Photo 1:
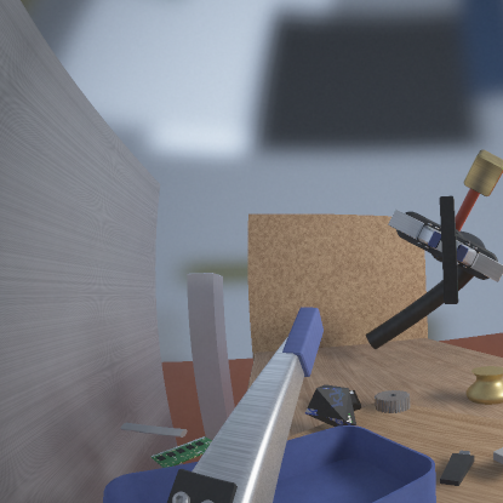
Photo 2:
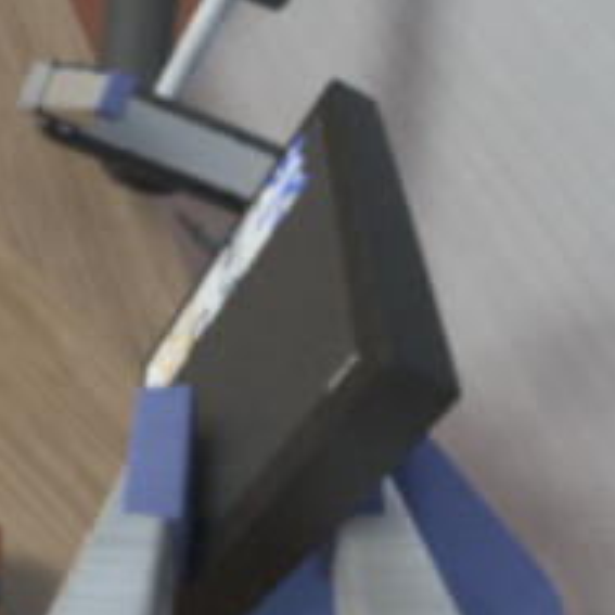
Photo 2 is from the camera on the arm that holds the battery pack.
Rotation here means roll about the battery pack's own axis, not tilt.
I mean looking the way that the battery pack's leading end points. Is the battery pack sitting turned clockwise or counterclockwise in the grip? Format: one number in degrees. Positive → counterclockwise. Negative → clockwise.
-30
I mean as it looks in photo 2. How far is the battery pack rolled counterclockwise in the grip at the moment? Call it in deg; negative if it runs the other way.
-30
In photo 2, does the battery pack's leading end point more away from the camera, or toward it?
Away
